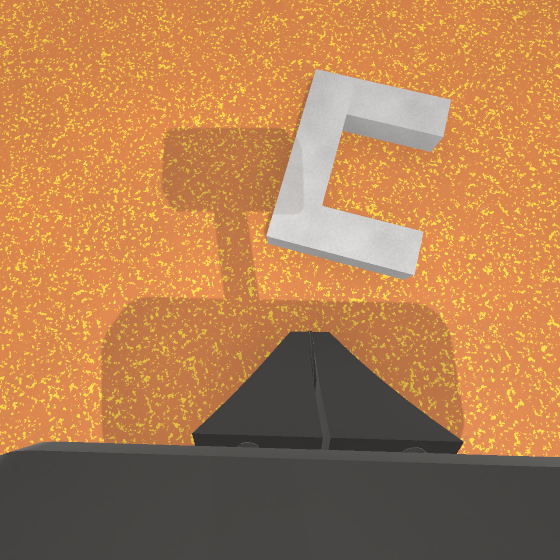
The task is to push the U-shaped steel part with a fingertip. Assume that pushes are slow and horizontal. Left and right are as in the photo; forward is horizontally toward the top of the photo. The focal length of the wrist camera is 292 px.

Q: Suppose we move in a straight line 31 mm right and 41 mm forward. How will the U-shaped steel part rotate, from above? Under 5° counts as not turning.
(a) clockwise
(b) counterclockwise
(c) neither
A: b

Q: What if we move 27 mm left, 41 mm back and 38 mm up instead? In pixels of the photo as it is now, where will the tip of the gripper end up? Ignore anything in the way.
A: [217, 506]
